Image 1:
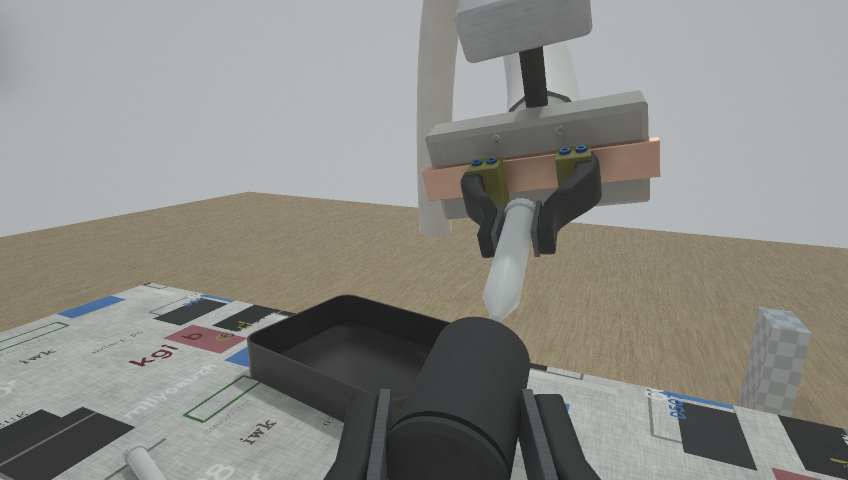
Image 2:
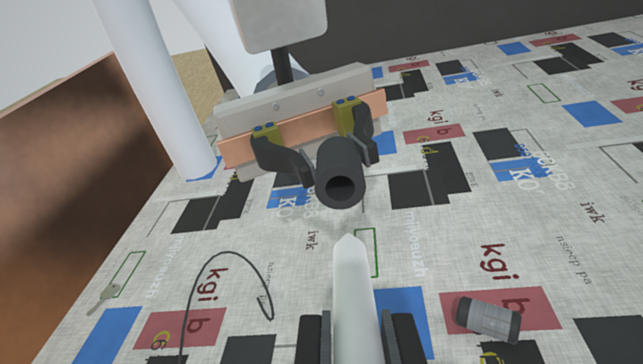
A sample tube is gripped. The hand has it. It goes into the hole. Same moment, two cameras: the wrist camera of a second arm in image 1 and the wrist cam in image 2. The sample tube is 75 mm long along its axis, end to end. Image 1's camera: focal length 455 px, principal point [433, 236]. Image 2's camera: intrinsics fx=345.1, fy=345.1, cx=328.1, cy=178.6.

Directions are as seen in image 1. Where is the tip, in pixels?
[495, 319]

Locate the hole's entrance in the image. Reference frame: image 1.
[481, 357]

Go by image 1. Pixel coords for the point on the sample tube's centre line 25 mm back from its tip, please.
[506, 275]

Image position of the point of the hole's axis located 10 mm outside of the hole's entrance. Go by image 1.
[489, 336]

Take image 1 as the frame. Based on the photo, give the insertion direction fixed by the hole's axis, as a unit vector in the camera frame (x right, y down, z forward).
[-0.30, 0.37, -0.88]

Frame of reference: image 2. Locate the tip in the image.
[348, 236]

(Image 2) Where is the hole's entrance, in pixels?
[340, 188]

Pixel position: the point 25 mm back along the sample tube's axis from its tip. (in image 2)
[351, 272]

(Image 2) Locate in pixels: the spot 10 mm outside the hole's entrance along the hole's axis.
[340, 199]

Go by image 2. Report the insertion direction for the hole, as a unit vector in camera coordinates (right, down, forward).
[0.00, -0.48, 0.88]

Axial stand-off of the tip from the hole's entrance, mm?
29.2 mm

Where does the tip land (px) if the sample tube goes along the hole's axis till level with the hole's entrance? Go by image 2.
[345, 199]

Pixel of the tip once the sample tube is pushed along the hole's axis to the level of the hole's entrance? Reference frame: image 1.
[476, 376]

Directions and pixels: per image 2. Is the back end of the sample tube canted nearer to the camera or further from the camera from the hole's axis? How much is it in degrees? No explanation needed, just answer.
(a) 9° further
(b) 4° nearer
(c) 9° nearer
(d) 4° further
c

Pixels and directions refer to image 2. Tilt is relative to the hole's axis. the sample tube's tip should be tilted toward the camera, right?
yes

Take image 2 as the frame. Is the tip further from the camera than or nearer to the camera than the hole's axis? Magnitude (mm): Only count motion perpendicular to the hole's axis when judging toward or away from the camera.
Further, 6.2 mm

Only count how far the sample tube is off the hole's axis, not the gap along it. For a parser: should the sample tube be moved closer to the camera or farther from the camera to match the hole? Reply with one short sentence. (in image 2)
It should be moved closer to the camera.

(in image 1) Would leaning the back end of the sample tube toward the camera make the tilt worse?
Yes

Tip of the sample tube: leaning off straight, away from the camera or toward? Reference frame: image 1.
Away
